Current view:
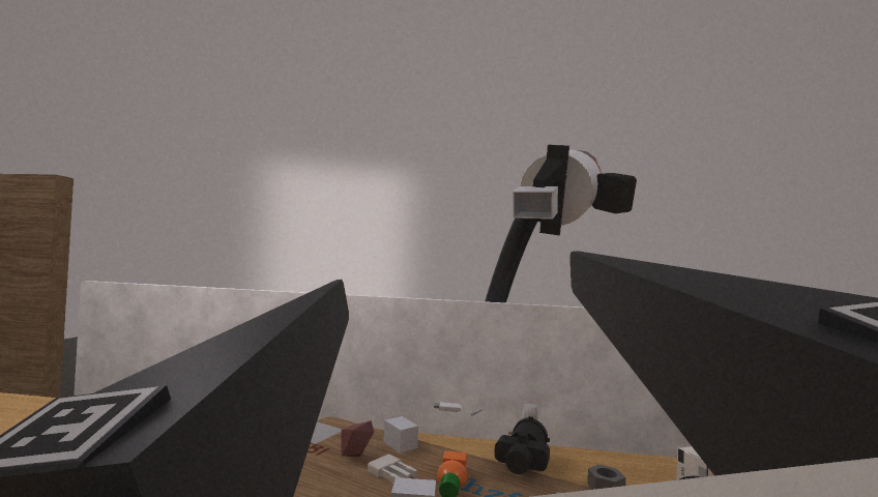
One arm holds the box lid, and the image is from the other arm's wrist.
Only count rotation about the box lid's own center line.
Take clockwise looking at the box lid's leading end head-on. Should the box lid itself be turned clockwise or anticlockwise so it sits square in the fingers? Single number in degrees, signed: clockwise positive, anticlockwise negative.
5
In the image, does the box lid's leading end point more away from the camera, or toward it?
Toward
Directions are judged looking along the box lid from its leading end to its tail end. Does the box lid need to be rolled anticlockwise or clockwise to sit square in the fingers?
Clockwise
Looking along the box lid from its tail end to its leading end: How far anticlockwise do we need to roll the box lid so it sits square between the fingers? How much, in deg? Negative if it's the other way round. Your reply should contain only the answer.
5
